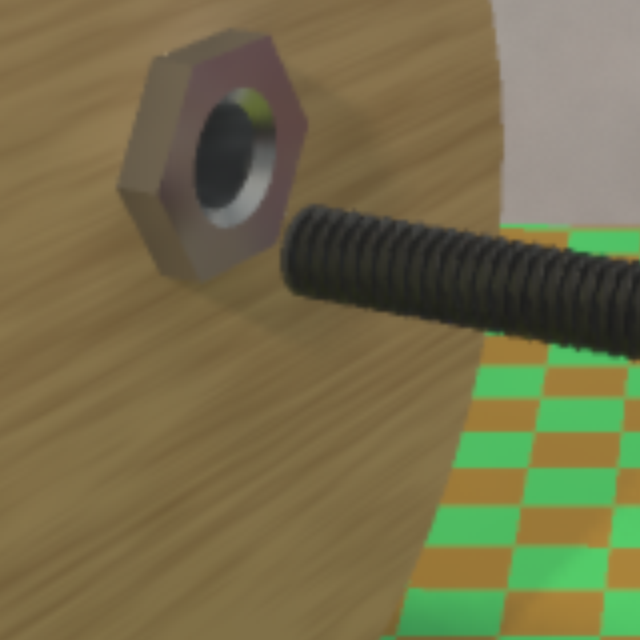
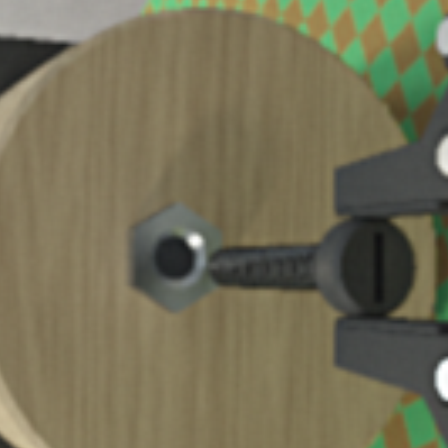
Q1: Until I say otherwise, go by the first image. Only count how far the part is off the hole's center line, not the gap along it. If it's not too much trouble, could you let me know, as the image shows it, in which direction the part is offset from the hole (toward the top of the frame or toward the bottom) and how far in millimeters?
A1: Toward the bottom of the frame, 7 mm
